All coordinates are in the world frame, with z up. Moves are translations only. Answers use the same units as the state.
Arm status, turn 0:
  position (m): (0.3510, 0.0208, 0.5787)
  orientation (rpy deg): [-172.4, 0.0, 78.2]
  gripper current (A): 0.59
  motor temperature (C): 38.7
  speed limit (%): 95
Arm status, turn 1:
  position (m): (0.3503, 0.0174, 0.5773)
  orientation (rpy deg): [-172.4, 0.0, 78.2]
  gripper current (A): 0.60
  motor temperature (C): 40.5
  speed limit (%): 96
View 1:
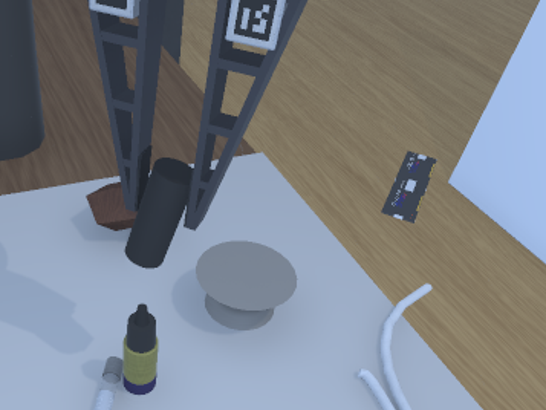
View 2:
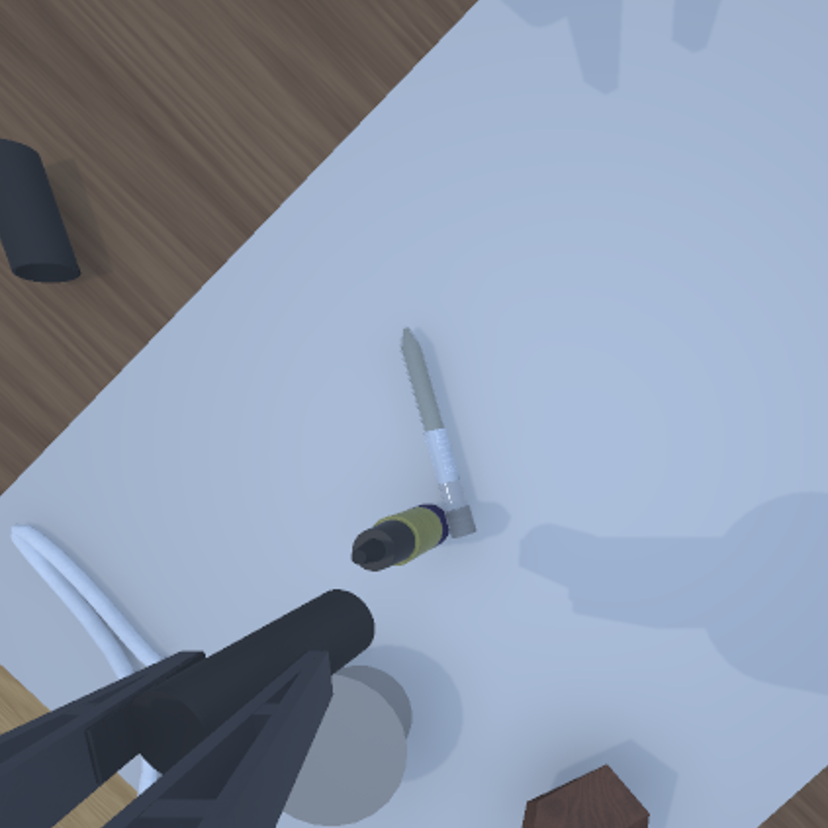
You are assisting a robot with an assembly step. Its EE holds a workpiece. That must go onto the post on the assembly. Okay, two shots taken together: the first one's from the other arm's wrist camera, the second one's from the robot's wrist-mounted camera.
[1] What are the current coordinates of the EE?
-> (0.3503, 0.0174, 0.5773)
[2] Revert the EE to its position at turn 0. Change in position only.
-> (0.0007, 0.0034, 0.0014)
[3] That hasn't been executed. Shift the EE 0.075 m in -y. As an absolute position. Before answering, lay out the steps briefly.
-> Now at (0.3503, 0.0174, 0.5773)
Move by (0.0000, -0.0750, 0.0000)
x: 0.3503 + 0.0000 = 0.3503
y: 0.0174 - 0.0750 = -0.0576
z: 0.5773 + 0.0000 = 0.5773
Answer: (0.3503, -0.0576, 0.5773)
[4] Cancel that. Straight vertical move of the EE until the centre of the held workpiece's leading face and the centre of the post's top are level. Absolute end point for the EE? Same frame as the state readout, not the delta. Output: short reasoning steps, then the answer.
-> Now at (0.3503, 0.0174, 0.5773)
Move by (0.0000, 0.0000, -0.0206)
x: 0.3503 + 0.0000 = 0.3503
y: 0.0174 + 0.0000 = 0.0174
z: 0.5773 - 0.0206 = 0.5567
Answer: (0.3503, 0.0174, 0.5567)
